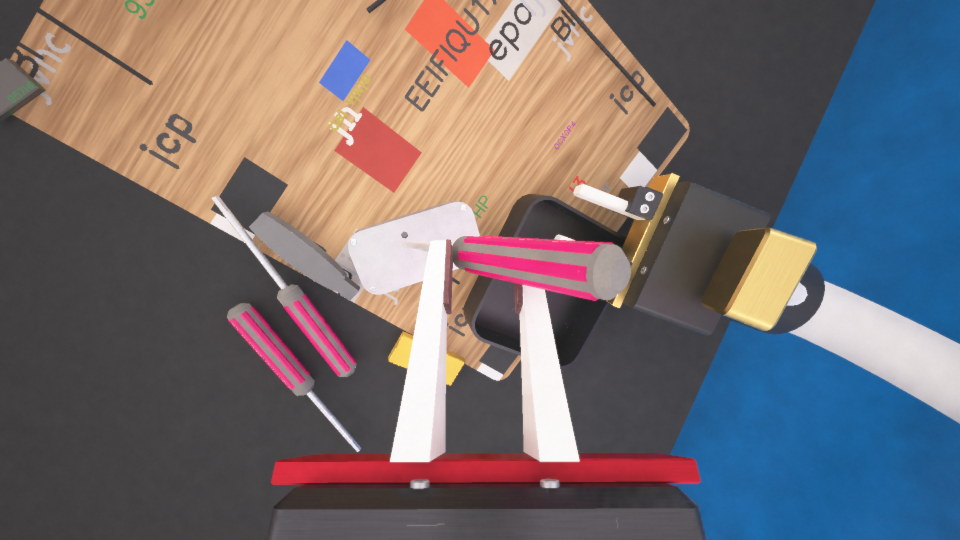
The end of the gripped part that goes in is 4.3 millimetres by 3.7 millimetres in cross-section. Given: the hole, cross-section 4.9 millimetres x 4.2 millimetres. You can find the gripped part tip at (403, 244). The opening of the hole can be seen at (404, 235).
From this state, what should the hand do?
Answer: Swing the gripped part's tail end 21 degrees left and 6 degrees down in the image, pivoting on its tip. Roll it 5 degrees clockwise, as seen from its tail end. Shift the gripped part 1.2 mm right and 1.5 mm up in the image. Then push it straight in.

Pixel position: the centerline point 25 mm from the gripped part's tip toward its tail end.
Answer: (421, 246)

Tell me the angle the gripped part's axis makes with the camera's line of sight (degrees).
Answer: 22

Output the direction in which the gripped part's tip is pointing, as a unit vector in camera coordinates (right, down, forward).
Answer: [-0.57, -0.11, 0.81]

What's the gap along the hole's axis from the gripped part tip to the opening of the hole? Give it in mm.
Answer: Can't tell exactly from nearly end-on: probably 13 to 37 mm. A look from the side would settle it.

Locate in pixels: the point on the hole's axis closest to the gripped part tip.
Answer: (405, 241)

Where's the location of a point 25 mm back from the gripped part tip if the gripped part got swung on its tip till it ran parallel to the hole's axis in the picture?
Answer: (405, 253)

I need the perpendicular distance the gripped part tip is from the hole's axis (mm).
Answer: 1.9
